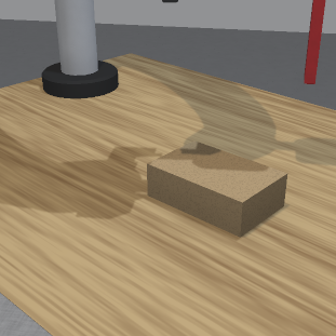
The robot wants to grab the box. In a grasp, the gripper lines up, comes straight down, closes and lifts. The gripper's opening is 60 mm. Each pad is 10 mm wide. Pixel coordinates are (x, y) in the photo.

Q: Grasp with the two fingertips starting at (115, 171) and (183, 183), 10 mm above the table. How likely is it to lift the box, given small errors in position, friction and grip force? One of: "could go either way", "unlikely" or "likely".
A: unlikely
